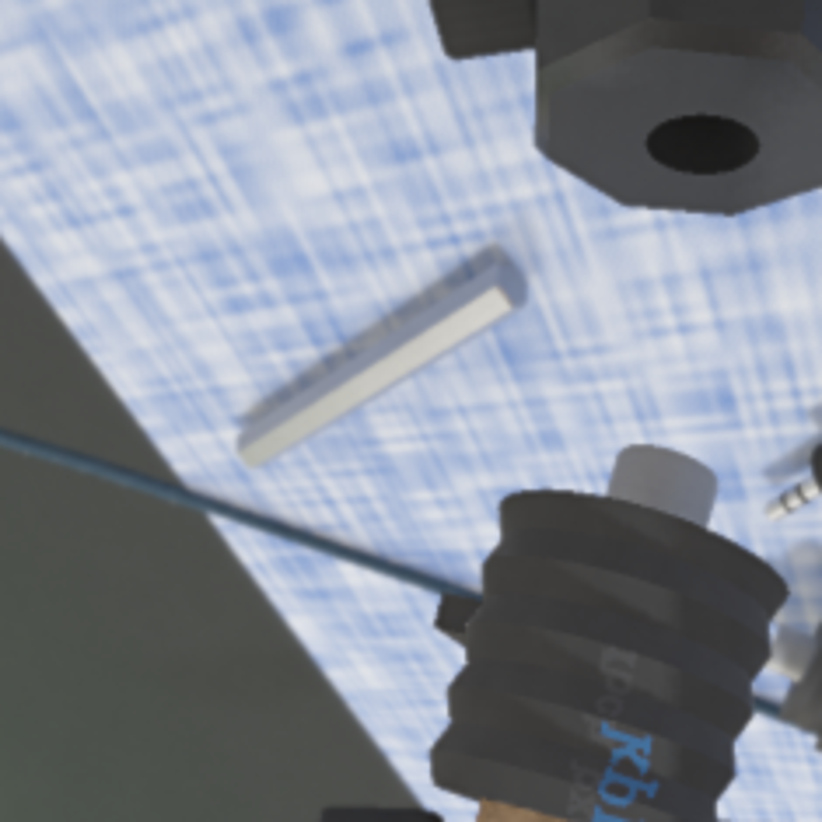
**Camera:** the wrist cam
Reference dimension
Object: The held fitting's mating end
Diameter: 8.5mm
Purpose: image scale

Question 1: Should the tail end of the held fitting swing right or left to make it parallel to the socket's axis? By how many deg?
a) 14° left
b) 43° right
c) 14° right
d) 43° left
c
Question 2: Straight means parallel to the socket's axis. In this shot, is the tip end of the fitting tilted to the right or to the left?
It's tilted to the right.
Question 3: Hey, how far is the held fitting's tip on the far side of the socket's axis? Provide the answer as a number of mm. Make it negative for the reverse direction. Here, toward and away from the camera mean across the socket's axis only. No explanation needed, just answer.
-3.7
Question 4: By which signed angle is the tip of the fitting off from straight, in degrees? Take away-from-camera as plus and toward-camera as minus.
+7°
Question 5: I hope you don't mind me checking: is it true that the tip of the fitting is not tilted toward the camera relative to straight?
Yes
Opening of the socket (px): [702, 146]
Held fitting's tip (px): [668, 468]
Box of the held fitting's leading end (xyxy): [620, 443, 717, 490]
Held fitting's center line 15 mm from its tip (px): [616, 651]
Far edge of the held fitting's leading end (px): [667, 485]
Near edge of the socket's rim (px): [704, 114]
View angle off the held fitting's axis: 71°
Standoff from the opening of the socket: 25.4 mm
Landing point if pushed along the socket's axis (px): [684, 119]
